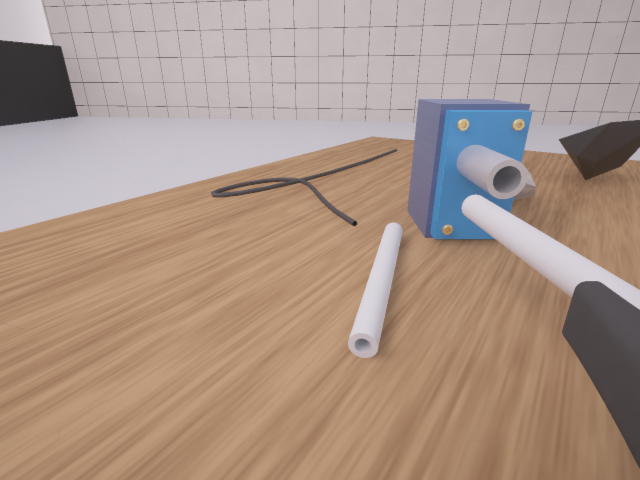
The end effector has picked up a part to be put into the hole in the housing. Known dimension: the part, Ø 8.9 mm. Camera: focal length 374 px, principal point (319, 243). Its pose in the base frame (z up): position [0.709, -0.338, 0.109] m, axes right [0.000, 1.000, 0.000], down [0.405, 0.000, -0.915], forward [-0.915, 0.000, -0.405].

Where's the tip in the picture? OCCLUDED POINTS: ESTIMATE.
(473, 206)
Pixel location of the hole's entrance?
(507, 179)
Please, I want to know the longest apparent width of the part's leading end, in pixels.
26 px
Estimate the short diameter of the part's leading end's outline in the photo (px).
21 px
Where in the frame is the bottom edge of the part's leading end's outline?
(471, 217)
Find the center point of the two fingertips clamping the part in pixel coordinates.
(617, 308)
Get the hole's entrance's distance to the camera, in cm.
15.8 cm
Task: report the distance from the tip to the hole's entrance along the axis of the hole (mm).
7 mm
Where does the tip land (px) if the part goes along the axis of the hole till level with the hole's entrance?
(466, 200)
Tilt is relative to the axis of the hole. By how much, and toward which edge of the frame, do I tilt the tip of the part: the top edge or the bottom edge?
2° toward the top edge
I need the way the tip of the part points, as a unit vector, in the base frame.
[-1.00, -0.04, -0.03]
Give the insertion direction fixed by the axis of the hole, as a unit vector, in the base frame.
[-1.00, 0.00, 0.00]
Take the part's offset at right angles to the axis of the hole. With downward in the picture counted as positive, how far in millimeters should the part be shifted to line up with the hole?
-8 mm
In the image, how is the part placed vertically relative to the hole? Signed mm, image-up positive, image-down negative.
-8 mm
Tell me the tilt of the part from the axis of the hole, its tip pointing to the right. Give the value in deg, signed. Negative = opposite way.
-3
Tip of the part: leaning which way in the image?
Left
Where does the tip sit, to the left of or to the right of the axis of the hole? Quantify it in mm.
left, 14 mm
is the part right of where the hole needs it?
no
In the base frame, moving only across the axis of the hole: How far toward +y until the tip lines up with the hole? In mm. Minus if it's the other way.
14
